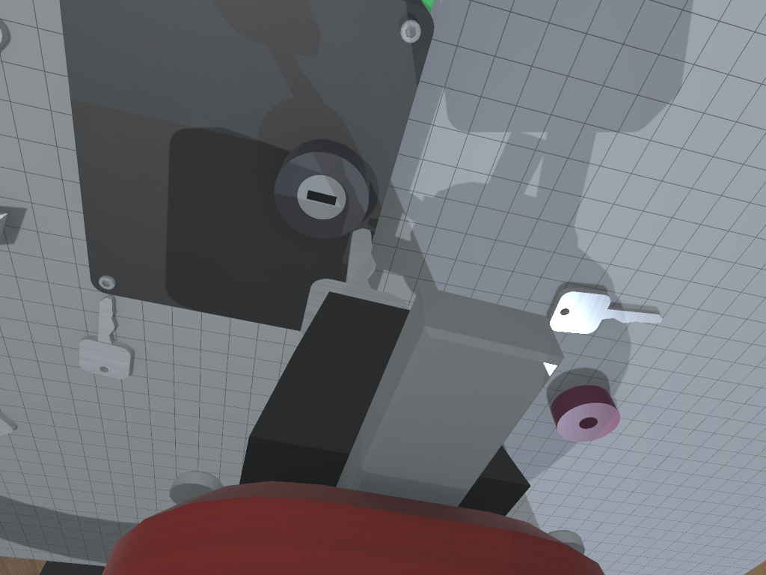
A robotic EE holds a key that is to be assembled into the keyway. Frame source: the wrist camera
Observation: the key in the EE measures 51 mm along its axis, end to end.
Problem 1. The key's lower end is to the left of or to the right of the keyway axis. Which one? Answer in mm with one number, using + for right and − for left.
13.1
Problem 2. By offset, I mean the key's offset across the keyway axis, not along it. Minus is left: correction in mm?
-13.1 mm
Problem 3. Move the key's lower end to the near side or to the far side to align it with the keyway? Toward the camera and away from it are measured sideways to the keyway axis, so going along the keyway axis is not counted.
Near side
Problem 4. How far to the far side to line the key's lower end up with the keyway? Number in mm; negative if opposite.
-7.6
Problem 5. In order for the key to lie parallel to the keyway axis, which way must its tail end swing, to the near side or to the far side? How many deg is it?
0°
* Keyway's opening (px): (321, 197)
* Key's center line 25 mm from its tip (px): (361, 284)
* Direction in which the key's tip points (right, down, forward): [0.01, -0.59, 0.81]
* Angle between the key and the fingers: 1°
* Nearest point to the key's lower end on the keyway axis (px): (321, 200)
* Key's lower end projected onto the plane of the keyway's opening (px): (365, 228)
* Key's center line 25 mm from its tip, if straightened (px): (363, 284)
